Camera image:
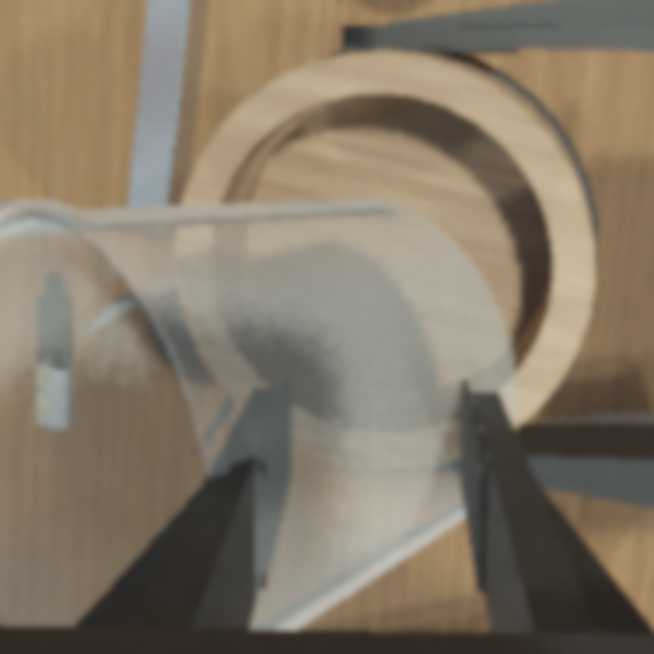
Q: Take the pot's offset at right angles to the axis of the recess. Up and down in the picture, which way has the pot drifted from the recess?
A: Down
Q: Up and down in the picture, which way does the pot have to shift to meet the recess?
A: Up
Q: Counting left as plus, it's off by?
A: -2.1 mm
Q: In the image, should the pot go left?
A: Yes
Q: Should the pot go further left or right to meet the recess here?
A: left
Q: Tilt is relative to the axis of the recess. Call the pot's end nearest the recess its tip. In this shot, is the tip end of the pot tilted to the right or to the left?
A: It's tilted to the right.
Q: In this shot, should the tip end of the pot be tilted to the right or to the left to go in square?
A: It should be tilted to the left.
